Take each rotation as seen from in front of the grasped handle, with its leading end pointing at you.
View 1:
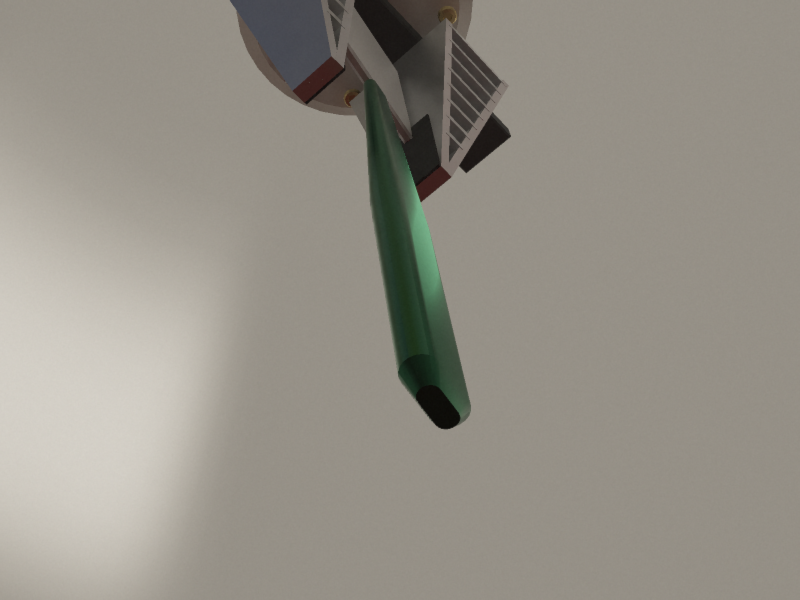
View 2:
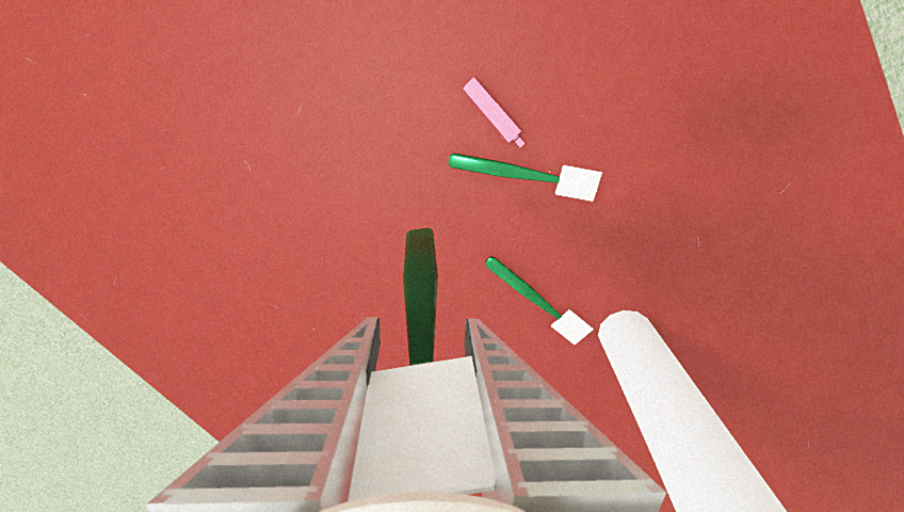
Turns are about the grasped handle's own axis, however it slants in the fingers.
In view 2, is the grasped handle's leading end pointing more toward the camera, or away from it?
away
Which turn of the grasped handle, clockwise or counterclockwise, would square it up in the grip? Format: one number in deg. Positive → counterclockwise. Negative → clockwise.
10
